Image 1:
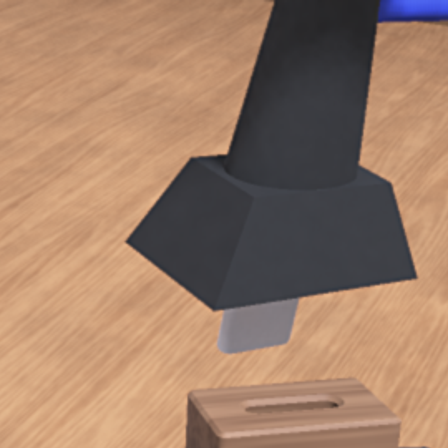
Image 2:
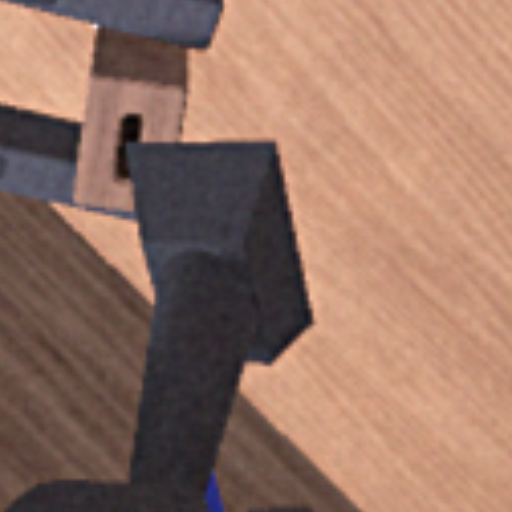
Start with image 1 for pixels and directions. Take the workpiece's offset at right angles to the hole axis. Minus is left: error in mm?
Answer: -4.6 mm
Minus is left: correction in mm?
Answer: 4.6 mm
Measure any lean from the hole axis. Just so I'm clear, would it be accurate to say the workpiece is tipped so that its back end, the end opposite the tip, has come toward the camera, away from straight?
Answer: Yes
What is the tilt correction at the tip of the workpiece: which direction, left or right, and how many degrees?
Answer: Right, 8°
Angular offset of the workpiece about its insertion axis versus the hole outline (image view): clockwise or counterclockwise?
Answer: counterclockwise
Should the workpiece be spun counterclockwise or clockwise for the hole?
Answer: Clockwise
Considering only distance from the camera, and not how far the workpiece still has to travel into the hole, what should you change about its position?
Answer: Move it closer to the camera
